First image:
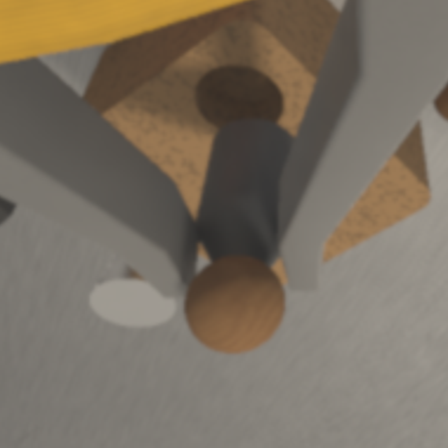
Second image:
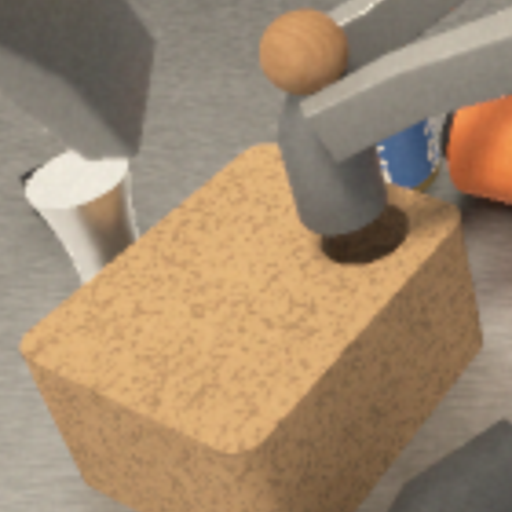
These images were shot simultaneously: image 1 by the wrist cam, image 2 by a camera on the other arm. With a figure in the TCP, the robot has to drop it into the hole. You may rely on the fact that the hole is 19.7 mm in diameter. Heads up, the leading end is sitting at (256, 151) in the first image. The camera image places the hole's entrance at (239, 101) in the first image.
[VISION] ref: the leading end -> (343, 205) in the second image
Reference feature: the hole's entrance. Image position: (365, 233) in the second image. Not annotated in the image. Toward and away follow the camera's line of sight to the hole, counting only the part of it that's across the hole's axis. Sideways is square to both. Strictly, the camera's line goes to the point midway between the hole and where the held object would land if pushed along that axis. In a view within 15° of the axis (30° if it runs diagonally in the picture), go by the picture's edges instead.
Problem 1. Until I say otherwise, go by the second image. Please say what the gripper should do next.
Shift the figure 3.0 mm to the right and 4.7 mm away from the viewer. Then guide it straight in.
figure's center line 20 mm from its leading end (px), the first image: (247, 218)
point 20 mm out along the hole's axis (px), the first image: (229, 160)
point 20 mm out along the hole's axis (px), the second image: (348, 165)
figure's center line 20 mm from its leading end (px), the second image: (325, 133)
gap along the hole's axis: 13.5 mm
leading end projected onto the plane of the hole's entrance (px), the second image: (355, 251)
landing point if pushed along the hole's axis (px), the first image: (262, 112)
